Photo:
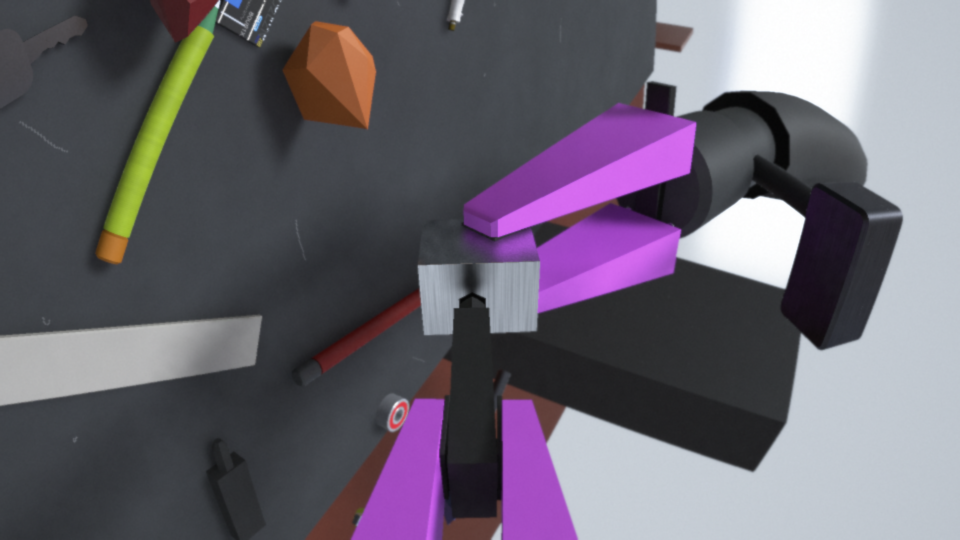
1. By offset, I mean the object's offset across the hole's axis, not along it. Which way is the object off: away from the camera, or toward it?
toward
